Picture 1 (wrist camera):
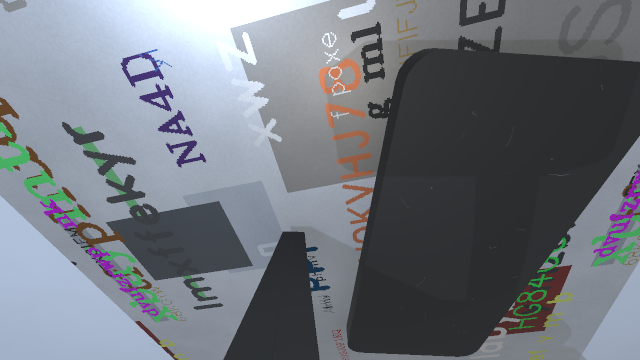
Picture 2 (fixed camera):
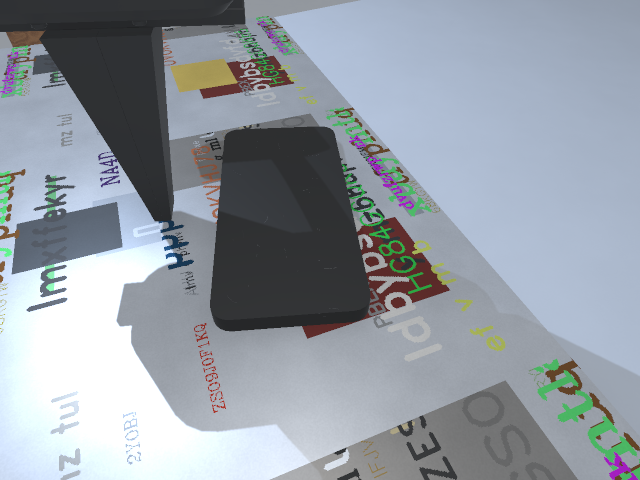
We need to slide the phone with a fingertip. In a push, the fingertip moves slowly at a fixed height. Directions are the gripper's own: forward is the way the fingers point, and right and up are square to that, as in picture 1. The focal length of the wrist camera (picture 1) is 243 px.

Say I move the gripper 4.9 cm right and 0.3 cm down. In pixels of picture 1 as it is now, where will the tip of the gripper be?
(409, 252)

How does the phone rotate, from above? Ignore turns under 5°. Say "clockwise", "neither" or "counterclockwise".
neither
